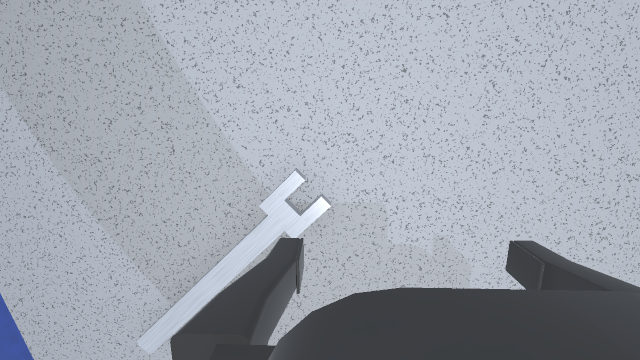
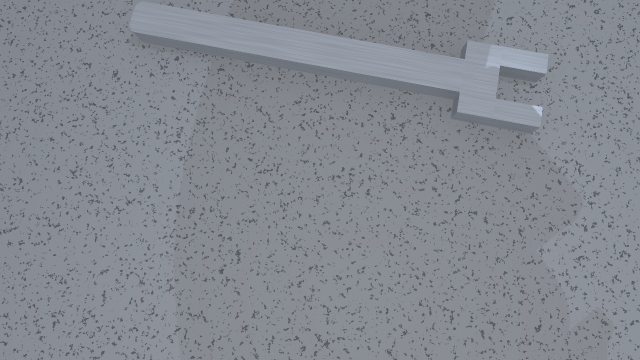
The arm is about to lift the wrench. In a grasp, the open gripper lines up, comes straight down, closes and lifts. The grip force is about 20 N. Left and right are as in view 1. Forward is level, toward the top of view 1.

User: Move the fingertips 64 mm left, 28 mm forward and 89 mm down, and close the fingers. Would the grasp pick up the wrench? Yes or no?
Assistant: No
